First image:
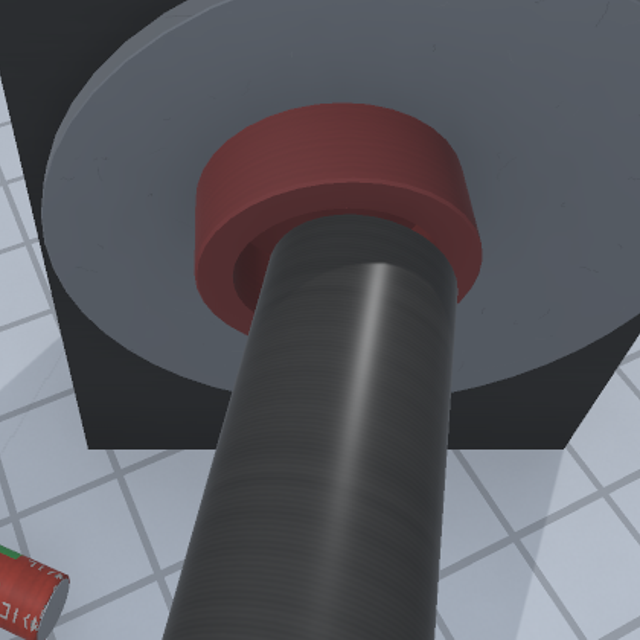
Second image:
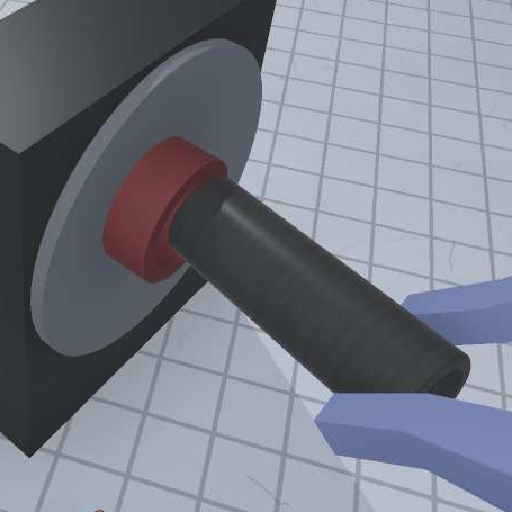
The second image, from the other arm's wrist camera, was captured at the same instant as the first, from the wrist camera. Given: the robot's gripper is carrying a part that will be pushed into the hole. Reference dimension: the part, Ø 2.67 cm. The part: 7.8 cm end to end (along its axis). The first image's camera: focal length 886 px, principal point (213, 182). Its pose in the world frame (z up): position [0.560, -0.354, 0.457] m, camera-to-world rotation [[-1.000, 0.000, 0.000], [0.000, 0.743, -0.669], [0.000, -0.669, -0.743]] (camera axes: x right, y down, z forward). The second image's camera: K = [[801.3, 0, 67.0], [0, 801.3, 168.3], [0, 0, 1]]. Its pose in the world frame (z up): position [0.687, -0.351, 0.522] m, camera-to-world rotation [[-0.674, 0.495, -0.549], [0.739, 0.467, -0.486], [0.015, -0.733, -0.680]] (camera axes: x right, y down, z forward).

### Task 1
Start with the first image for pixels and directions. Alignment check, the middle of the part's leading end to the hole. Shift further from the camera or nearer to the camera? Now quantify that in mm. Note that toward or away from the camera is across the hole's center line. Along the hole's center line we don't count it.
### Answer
2.7 mm further
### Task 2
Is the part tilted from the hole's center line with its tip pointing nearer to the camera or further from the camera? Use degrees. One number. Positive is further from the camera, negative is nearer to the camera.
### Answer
8
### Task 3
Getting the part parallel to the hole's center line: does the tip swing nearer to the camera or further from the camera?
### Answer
Nearer
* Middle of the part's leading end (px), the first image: (360, 283)
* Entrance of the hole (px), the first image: (336, 275)
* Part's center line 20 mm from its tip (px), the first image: (340, 399)
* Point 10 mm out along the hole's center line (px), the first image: (343, 333)
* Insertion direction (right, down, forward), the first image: [0.00, -0.74, 0.67]
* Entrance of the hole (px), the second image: (187, 222)
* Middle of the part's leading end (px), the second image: (204, 216)
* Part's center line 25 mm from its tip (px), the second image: (265, 266)
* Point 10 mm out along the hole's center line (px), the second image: (215, 240)
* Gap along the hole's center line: 3.7 mm
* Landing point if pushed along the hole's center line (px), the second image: (193, 210)
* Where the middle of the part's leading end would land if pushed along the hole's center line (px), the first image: (357, 262)
